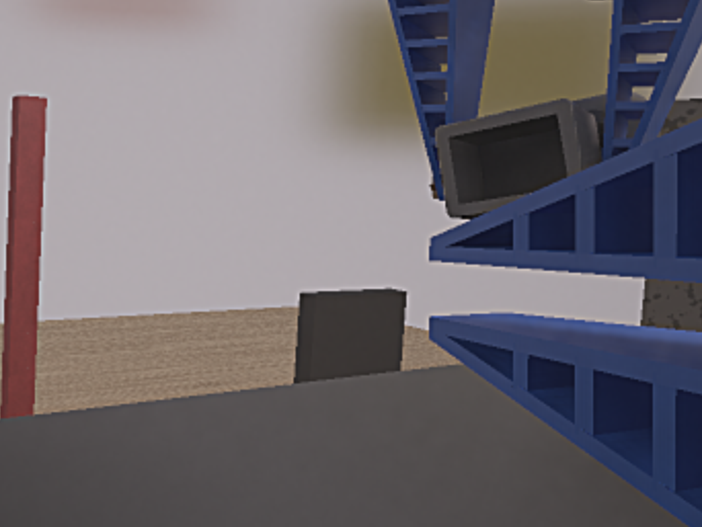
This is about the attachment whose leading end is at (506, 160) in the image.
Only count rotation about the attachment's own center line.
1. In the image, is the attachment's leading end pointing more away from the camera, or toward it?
toward

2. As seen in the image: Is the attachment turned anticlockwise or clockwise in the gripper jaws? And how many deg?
anticlockwise, 13°

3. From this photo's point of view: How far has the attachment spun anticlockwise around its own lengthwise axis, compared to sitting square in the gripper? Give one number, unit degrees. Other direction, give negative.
+13
